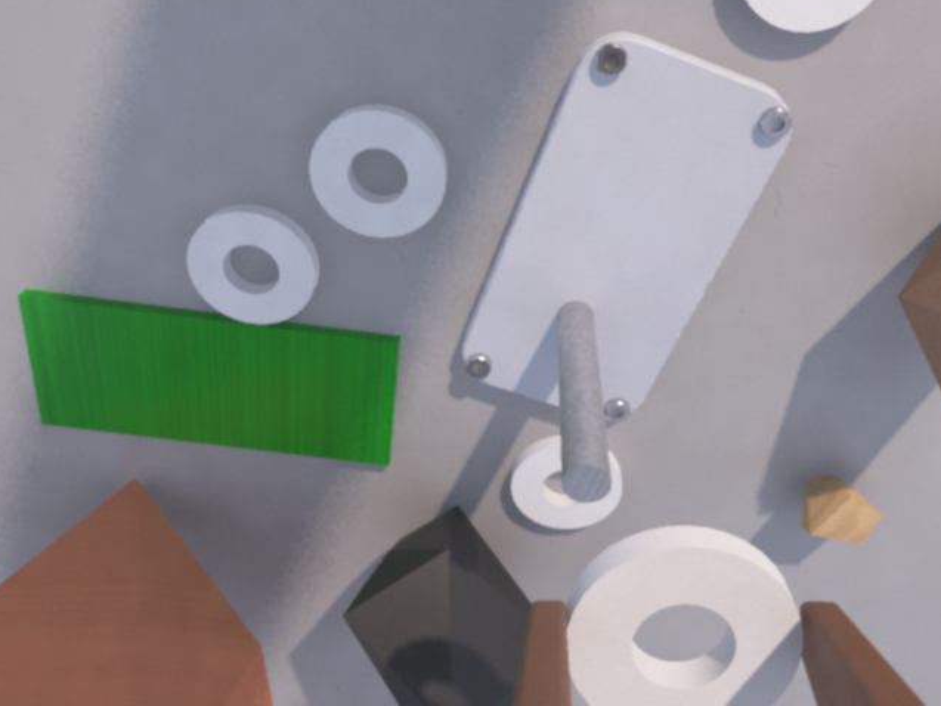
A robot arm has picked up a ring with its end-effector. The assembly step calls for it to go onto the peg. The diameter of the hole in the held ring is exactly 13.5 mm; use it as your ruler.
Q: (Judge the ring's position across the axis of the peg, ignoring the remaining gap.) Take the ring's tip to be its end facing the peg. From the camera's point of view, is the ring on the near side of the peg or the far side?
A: The near side.

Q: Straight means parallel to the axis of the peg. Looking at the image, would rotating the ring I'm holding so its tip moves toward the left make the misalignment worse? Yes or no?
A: Yes

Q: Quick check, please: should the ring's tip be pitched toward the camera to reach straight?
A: Yes

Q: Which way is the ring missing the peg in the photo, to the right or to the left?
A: It's missing it to the right.
